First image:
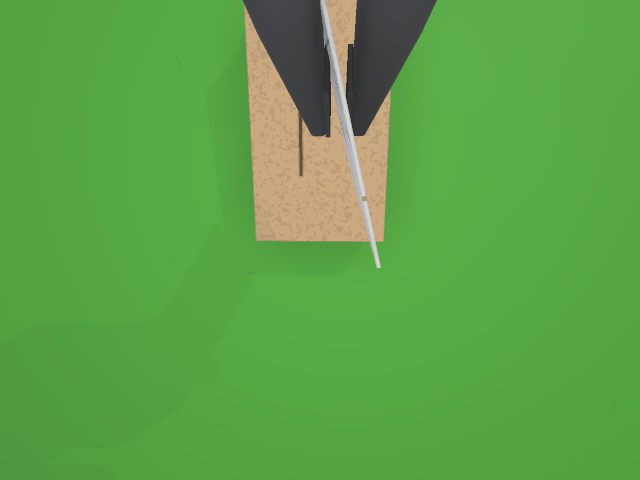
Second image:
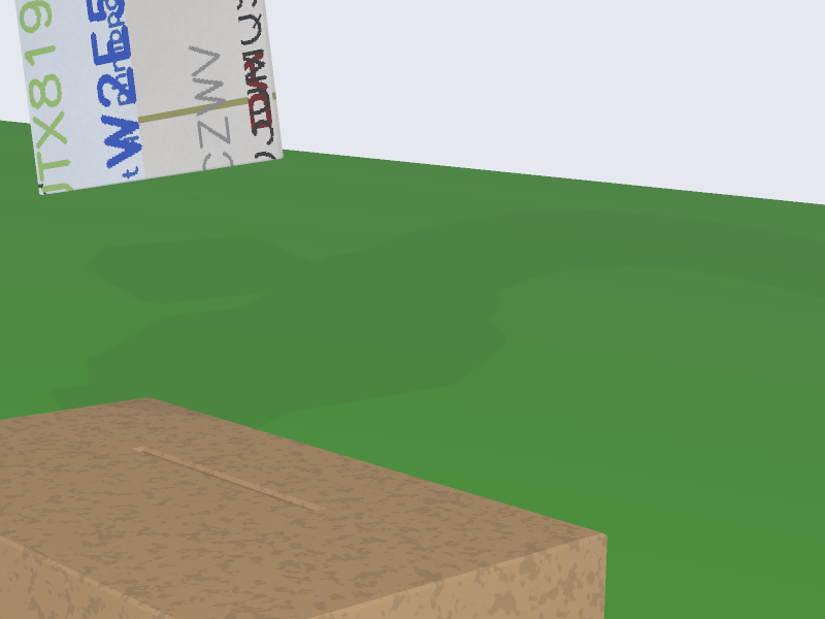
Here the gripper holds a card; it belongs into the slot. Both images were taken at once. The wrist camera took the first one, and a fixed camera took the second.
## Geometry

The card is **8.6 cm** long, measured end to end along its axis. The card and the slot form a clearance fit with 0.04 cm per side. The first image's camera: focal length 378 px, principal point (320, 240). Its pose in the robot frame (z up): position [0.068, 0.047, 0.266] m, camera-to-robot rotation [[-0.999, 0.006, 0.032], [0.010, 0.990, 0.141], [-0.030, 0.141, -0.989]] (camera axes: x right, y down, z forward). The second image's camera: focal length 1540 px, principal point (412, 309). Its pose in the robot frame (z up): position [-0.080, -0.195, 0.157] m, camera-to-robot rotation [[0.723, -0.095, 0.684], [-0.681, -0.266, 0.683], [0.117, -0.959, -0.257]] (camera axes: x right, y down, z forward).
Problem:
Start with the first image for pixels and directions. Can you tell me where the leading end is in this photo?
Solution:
(337, 104)
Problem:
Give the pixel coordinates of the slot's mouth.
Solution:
(300, 126)
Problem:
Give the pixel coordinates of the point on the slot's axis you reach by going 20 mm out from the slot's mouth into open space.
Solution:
(297, 125)
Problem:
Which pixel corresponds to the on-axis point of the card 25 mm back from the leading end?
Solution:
(340, 112)
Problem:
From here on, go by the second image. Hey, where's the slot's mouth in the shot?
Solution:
(222, 476)
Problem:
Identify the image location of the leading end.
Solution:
(154, 177)
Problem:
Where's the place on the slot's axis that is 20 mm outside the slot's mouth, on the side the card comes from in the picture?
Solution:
(222, 369)
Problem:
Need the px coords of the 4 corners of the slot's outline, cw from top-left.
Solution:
(137, 449), (145, 448), (318, 507), (310, 509)
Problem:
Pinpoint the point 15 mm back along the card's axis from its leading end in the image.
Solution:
(143, 87)
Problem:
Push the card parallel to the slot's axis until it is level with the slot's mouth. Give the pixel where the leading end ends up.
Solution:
(156, 504)
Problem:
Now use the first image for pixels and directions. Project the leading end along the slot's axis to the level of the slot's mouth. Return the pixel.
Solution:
(335, 110)
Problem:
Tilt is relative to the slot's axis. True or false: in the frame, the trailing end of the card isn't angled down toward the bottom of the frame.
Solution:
False
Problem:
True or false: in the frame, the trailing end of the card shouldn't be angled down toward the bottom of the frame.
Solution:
True
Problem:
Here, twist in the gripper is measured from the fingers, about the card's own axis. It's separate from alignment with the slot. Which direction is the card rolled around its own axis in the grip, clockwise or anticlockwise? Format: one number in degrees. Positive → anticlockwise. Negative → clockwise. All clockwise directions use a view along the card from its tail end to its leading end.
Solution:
13
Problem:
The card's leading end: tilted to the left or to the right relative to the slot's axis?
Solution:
left
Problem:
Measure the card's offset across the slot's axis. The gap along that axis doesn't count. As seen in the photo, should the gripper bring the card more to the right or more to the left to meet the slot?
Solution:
It should bring it more to the left.
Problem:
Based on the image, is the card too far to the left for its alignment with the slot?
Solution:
No
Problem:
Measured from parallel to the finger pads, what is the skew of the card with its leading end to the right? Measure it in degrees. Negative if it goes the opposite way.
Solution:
-3
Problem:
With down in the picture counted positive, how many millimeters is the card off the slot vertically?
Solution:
-8.1 mm
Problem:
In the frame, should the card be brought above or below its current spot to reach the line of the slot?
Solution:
Below
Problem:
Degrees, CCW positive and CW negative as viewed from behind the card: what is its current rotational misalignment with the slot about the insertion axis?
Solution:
14°
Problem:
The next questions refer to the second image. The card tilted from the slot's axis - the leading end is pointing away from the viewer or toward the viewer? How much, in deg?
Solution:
7° toward
